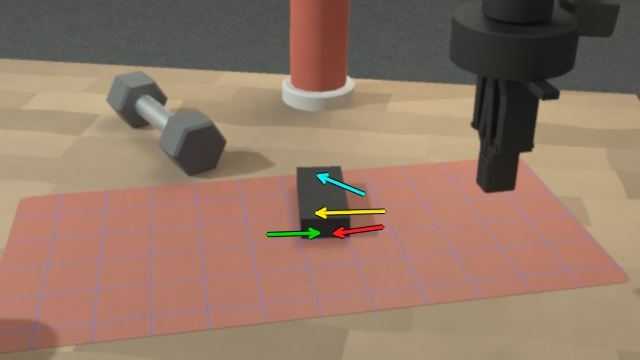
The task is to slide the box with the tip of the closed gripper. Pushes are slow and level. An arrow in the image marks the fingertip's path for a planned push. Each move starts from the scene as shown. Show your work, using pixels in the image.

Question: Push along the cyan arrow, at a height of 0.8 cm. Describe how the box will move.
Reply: Center of mass: [321, 200]
Path: [363, 194] to [318, 175]
Looking along the push, its line passes 3.8 cm right of the center of mass.
Pushing on the right turns it counterclockwise.
Answer: It slides, and turns counterclockwise by about 25° (seen from above).

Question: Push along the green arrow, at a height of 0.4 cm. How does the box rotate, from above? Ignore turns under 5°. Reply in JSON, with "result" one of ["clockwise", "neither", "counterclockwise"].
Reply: Center of mass: [321, 200]
Path: [268, 234] to [318, 232]
Looking along the push, its line passes 4.7 cm right of the center of mass.
Pushing on the right turns it counterclockwise.
Answer: {"result": "counterclockwise"}
